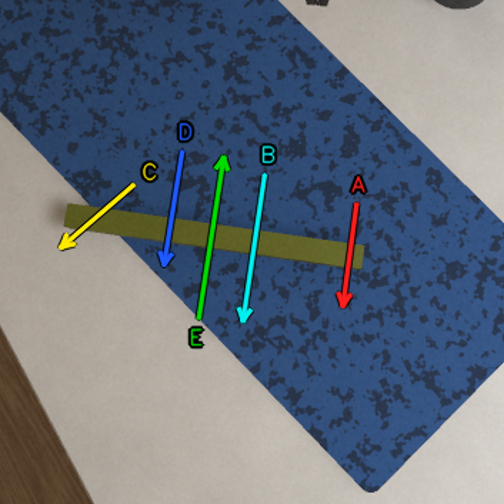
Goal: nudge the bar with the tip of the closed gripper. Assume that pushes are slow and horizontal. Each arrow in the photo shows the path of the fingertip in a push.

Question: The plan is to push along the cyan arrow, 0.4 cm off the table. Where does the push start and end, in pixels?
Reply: From (264, 175) to (243, 320)

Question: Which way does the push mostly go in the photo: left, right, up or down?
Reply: down

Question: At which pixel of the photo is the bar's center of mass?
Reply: (215, 237)

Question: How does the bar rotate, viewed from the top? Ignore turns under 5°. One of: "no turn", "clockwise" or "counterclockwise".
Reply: clockwise
